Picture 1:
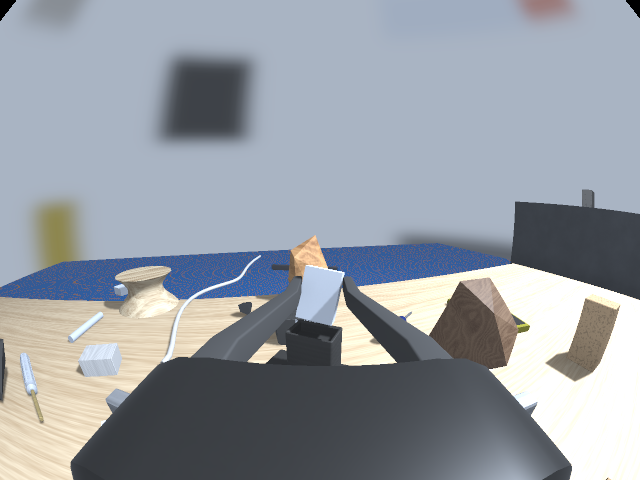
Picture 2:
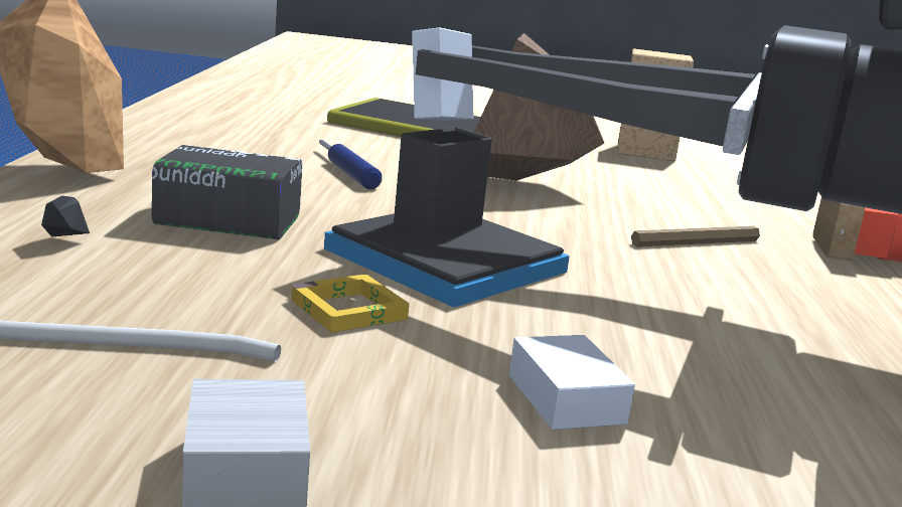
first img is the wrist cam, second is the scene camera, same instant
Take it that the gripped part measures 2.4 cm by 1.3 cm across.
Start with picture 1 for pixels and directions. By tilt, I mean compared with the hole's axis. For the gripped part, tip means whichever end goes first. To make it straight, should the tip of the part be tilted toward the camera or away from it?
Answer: The tip should be tilted 12° away from the camera.
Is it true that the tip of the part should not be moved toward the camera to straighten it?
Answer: Yes
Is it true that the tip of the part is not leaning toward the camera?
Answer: No
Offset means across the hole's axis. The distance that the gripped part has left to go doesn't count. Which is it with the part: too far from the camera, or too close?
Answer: Too far from the camera, 2.2 mm.
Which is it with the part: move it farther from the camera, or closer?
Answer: Move it closer to the camera, 2.2 mm.
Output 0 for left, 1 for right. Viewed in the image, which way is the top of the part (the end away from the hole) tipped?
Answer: 1
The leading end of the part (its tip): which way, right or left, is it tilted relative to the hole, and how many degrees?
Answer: Left, 12°
